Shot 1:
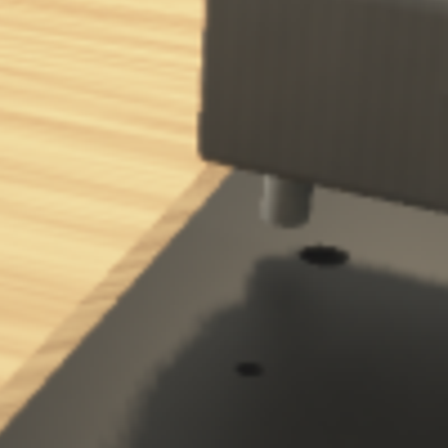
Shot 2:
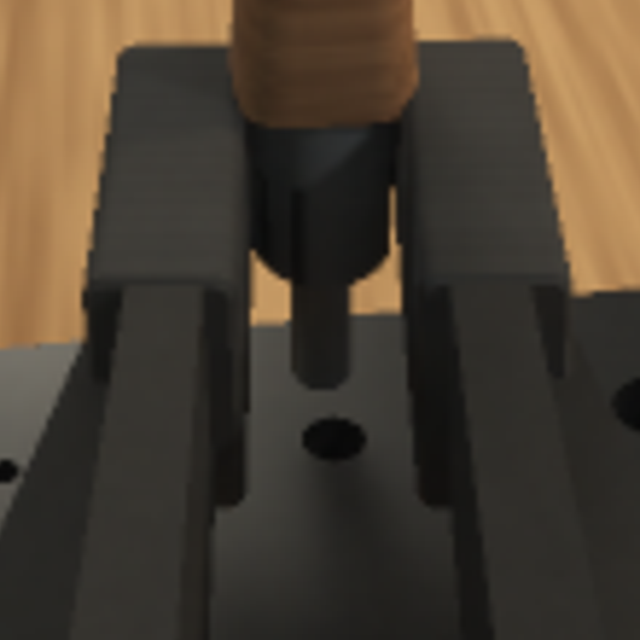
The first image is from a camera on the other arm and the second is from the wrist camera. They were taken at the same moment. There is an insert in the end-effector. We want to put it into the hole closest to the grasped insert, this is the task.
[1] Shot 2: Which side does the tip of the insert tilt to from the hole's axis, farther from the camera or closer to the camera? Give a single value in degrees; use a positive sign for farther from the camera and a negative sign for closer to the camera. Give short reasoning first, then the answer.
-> If it were straight, the insert would be seen about 51° from end-on
It's seen about 50° from end-on
Its rear end leans 51 - 50 = 1° closer to the camera, so its tip points farther from the camera
=> 1

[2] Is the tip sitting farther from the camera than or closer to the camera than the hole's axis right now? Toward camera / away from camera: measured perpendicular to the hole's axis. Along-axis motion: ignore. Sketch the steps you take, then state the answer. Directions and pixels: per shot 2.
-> Shot 2: tip at [321, 371], hole at [334, 439]
Shot 1: tip at [285, 219], hole at [324, 255]
Let g be the gap along the axis, d the offset away from shot 2's camera, and s the offset to the right in shot 2
s ≈ -0.8 mm
In shot 2 it looks 4.9 mm out along the axis: 0.76 g + 0.65 d = 4.9
In shot 1 it looks -3.9 mm across the axis (right is positive): -0.94 d + 0.34 s = -3.9
Solving: g = 3.1 mm, d = 3.9 mm
=> Farther
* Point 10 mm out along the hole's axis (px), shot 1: [332, 155]
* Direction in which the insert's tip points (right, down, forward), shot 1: [-0.08, 0.96, 0.28]
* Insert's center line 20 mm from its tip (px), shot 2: [322, 150]
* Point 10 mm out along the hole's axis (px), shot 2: [331, 329]
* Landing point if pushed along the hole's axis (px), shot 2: [322, 404]
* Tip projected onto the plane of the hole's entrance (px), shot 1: [282, 249]
